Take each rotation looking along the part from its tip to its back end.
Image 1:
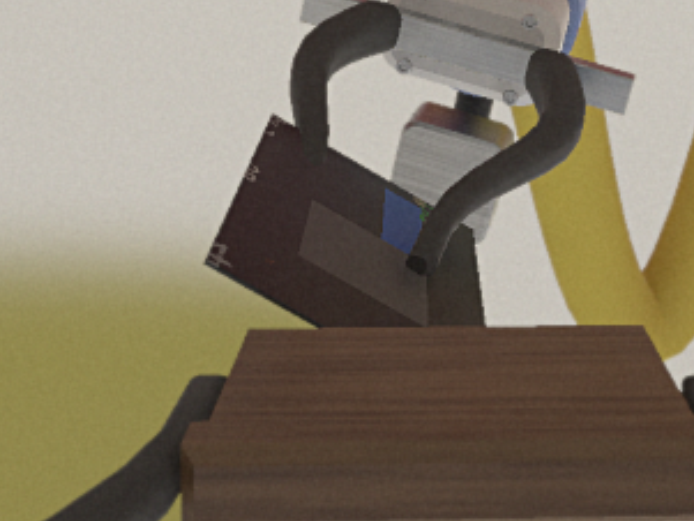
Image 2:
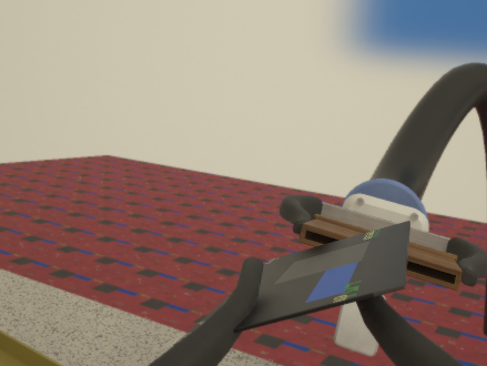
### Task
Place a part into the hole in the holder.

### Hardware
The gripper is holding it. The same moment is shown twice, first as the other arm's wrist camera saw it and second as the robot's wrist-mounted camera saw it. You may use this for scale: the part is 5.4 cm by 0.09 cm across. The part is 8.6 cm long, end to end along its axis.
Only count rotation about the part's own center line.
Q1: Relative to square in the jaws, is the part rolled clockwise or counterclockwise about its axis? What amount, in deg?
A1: Clockwise, 17°
